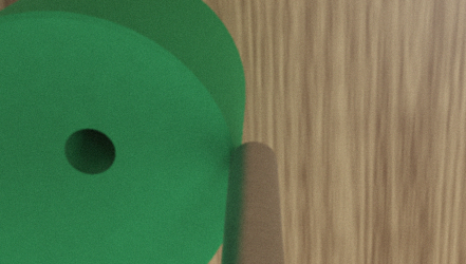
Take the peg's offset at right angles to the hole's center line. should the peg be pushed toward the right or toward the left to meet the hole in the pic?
toward the left
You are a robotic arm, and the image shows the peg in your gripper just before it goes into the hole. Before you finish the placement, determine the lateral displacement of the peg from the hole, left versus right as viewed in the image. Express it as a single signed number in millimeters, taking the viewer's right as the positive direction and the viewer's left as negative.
+29 mm
